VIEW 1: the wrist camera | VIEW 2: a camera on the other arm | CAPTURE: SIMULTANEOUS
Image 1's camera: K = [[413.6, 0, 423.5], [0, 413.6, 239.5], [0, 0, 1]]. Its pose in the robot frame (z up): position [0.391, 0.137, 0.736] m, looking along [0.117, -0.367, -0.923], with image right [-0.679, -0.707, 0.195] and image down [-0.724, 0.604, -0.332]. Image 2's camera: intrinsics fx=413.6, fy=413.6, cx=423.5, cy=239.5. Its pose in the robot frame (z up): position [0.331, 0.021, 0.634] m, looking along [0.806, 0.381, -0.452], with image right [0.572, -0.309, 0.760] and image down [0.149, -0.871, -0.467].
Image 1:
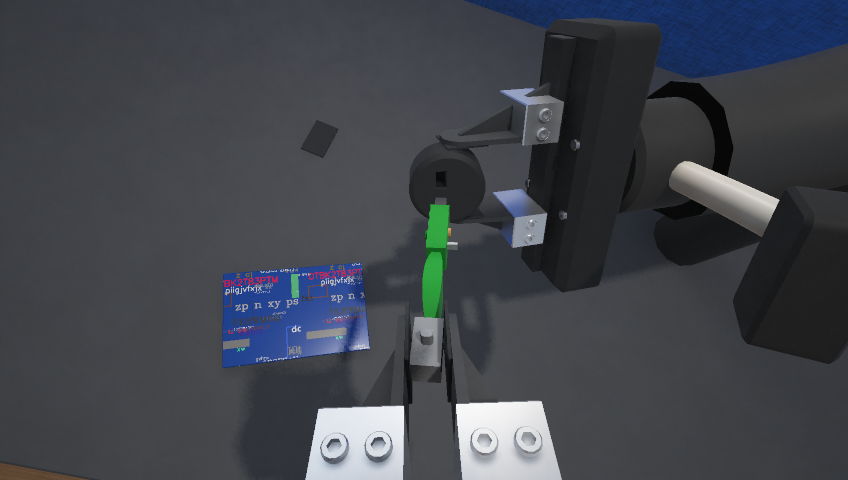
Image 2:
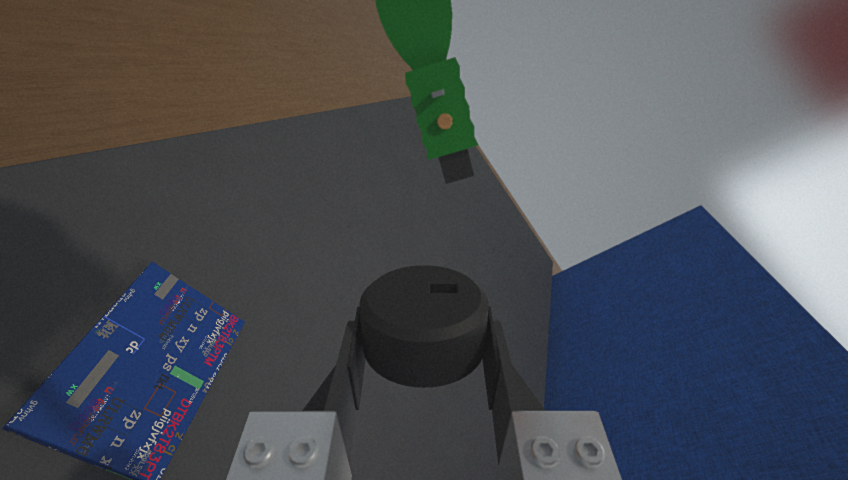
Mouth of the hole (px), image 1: (441, 180)
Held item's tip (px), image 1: (441, 204)
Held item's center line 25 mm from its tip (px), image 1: (436, 256)
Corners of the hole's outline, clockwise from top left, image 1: (435, 172), (446, 171), (446, 187), (436, 188)
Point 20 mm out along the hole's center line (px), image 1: (443, 200)
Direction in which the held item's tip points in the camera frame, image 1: [0.09, -0.74, 0.67]
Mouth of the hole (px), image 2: (443, 287)
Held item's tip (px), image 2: (459, 178)
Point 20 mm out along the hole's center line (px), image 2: (445, 218)
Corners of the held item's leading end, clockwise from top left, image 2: (445, 180), (472, 172), (474, 176), (445, 184)
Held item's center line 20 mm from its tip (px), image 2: (437, 93)
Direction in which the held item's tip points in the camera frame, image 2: [0.28, 0.91, 0.32]
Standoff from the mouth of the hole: 29.9 mm
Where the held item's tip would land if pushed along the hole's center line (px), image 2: (455, 284)
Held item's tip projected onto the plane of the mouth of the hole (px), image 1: (437, 173)
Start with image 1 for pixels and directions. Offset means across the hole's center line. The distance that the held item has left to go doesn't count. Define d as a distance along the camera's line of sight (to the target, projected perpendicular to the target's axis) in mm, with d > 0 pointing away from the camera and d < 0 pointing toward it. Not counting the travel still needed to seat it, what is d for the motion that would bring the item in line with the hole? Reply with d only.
3.4
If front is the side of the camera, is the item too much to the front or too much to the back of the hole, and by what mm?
Too much to the front, 3.4 mm.
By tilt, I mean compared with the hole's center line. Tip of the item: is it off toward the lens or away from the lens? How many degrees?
Toward the lens, 15°
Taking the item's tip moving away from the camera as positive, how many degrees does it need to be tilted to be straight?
15°
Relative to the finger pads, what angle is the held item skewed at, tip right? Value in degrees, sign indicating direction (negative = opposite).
7
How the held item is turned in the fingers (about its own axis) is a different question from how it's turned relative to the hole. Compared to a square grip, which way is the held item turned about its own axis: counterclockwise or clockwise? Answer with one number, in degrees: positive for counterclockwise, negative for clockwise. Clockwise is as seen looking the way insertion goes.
1
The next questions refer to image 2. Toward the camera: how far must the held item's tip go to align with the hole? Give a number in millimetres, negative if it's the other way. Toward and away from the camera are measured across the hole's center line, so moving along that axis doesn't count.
1.8
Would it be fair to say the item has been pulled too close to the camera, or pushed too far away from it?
pushed
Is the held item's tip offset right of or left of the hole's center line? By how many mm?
Right, 3.1 mm
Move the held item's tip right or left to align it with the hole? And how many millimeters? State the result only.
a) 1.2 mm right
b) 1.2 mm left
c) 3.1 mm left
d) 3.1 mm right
c
